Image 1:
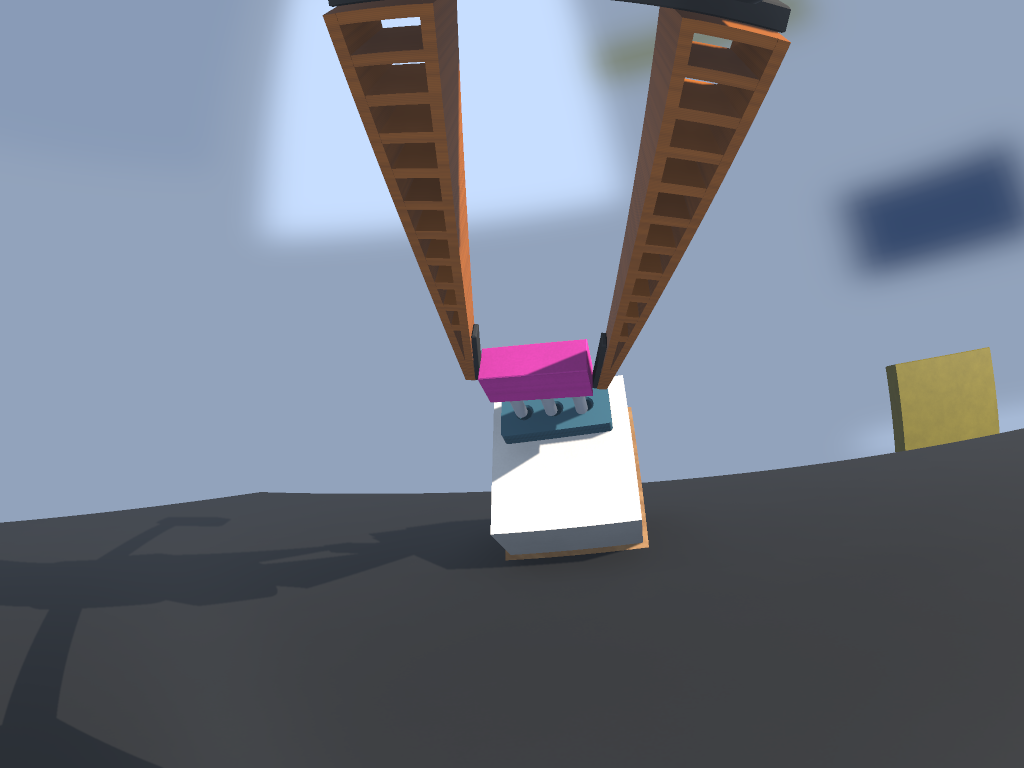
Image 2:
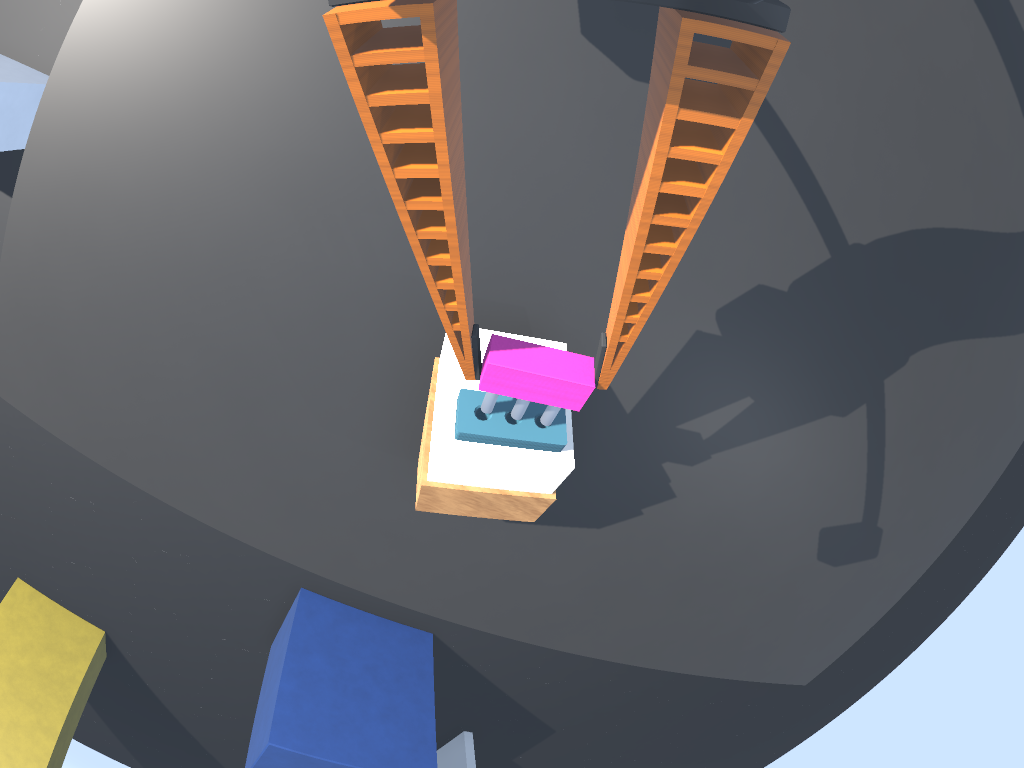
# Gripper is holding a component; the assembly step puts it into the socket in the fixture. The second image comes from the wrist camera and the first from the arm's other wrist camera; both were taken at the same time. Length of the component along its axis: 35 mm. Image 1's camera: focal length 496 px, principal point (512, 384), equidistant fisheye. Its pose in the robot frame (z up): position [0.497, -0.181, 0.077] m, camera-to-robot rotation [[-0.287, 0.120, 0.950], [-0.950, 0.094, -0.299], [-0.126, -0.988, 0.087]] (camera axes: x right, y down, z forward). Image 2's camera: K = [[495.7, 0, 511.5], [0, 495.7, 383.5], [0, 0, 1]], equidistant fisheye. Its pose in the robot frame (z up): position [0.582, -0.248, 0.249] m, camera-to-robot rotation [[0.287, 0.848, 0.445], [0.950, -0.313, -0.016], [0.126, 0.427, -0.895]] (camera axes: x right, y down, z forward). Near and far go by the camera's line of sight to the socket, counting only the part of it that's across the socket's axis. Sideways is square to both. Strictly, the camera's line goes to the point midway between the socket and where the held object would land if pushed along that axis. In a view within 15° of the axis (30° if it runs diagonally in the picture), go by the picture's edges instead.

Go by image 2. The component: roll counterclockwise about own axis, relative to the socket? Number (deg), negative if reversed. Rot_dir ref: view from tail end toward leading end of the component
-5
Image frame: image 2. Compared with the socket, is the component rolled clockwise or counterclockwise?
clockwise
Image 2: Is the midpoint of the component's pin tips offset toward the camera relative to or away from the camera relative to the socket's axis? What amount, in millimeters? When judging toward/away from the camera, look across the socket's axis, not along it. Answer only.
1.4 mm away
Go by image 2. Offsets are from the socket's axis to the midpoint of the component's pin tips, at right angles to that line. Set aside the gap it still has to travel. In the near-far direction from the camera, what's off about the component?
It's too far from the camera.
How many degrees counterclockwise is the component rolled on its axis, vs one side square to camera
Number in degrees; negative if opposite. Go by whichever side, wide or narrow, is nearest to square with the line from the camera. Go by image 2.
18
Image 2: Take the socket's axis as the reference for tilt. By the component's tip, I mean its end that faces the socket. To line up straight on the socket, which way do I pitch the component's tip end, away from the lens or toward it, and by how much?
Away from the lens, 2°
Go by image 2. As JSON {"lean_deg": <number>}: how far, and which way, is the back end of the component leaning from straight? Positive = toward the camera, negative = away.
{"lean_deg": -2}
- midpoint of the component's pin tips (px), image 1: (551, 410)
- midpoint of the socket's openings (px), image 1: (554, 408)
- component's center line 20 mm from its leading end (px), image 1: (541, 383)
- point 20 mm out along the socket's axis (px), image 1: (544, 379)
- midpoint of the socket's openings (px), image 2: (513, 417)
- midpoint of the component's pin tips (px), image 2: (516, 414)
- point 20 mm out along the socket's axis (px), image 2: (527, 389)
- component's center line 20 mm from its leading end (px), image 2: (531, 385)
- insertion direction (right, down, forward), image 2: [-0.25, 0.54, 0.80]
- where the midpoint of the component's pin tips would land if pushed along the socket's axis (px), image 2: (516, 415)
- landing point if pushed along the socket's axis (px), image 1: (551, 411)
